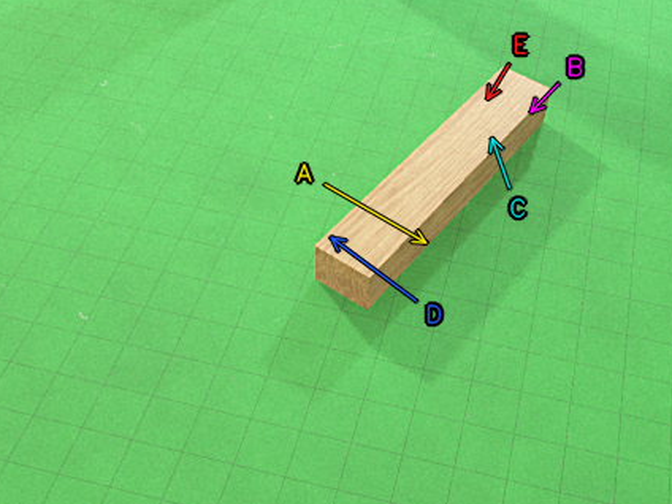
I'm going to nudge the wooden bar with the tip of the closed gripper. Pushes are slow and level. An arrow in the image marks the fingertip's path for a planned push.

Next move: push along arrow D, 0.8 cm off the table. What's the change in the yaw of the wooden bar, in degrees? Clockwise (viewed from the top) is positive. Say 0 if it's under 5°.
24
